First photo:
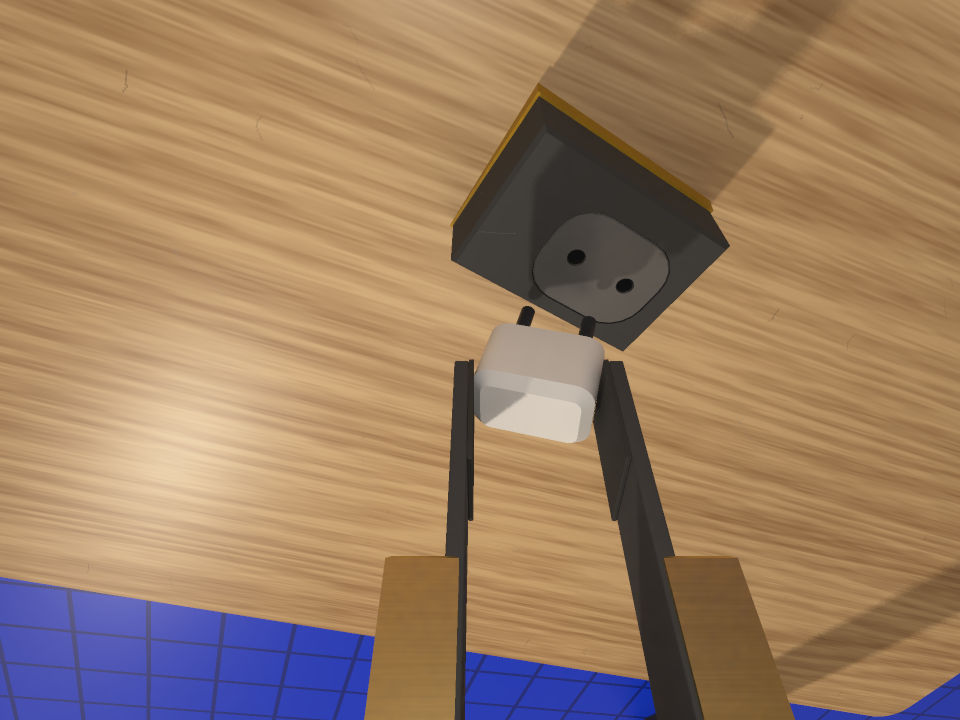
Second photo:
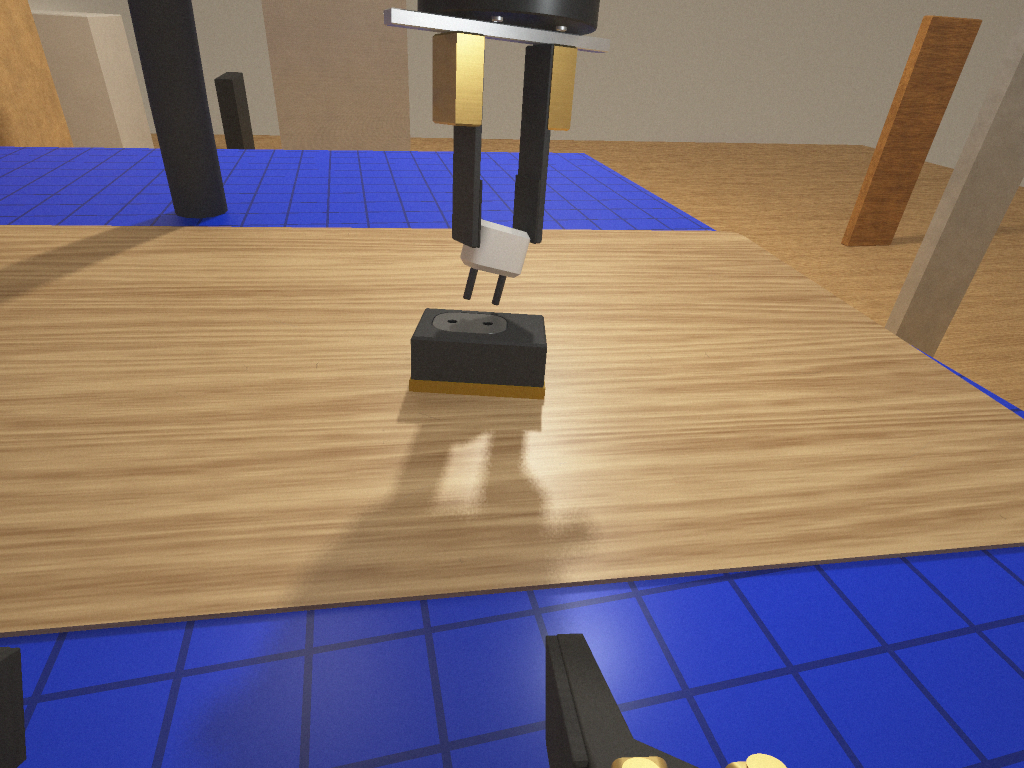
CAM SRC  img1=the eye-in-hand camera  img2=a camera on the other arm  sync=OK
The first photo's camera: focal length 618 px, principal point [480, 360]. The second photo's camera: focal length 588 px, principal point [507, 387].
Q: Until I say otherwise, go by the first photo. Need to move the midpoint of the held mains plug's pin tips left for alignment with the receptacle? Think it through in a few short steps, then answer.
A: Tip at [558, 315], receptacle at [601, 272]
Gap along the axis ≈ 6.7 mm
Pushed straight in, it lands at [556, 302]
Its miss has a component of 49.9 px left
Scale that way ≈ 3.27 px/mm
Offset = 49.9 / 3.27 = 15.3 mm
Answer: no
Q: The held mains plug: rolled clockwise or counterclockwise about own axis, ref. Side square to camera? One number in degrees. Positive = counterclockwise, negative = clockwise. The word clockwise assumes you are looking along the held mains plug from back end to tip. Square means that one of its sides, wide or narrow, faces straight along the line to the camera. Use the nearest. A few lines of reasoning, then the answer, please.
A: Across its tip, its midline runs from [521, 309] to [596, 321]
Square to the camera, that would run from [522, 305] to [595, 326]
So it's rolled about 8° counterclockwise
Answer: 8
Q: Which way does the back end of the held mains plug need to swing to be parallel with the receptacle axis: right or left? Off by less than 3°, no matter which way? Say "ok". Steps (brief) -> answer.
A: Tip at [558, 315]
30 mm back along its center line: [538, 381]
If it were straight, that would be at [569, 381]
The difference has a component of 29.7 px left
At about 3.68 px/mm, that's 29.7 / 3.68 = 8.1 mm
Its back end leans asin(8.1 / 30) = 16° that way, so its tip points right
Answer: right
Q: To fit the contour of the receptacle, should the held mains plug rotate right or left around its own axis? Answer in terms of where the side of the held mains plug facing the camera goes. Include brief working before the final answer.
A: Across its tip, its midline runs from [521, 309] to [596, 321]
Matched to the receptacle, that would run from [528, 294] to [588, 336]
So it's rolled about 32° left
Answer: right
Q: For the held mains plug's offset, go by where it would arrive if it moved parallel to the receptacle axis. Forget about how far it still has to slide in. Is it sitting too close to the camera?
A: No
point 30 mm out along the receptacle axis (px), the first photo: [617, 332]
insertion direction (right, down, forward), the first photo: [0.00, -0.65, 0.76]
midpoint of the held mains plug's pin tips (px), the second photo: [480, 301]
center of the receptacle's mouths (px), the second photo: [470, 322]
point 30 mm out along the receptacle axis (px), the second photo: [471, 267]
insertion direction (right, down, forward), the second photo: [-0.06, 0.90, 0.43]
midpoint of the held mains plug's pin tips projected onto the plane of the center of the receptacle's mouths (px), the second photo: [480, 313]
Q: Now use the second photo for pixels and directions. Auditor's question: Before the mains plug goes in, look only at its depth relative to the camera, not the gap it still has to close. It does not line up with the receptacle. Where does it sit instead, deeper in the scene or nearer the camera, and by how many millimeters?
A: Deeper in the scene, 16.1 mm
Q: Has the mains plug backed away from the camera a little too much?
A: Yes
